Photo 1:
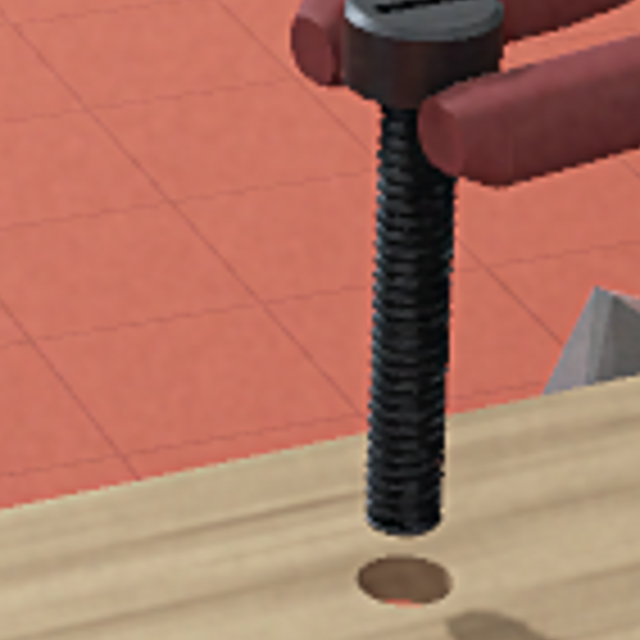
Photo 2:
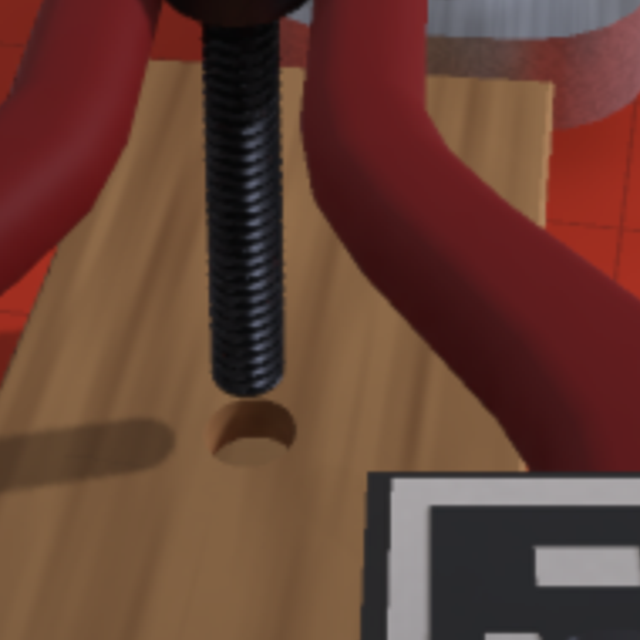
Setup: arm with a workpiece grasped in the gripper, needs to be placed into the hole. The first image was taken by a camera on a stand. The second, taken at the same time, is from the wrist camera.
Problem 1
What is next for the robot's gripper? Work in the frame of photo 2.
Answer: It's lined up and straight, so guide it straight in.
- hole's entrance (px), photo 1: [405, 580]
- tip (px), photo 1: [402, 519]
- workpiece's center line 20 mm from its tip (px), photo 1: [414, 231]
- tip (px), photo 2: [248, 373]
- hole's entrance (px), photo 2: [250, 432]
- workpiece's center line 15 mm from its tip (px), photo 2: [244, 187]
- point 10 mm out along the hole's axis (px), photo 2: [245, 312]
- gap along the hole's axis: 4.6 mm
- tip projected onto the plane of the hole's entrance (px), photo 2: [250, 427]
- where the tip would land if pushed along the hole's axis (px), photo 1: [399, 582]
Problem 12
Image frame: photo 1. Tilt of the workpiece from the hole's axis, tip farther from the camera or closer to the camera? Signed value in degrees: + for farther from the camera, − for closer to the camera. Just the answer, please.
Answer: -1
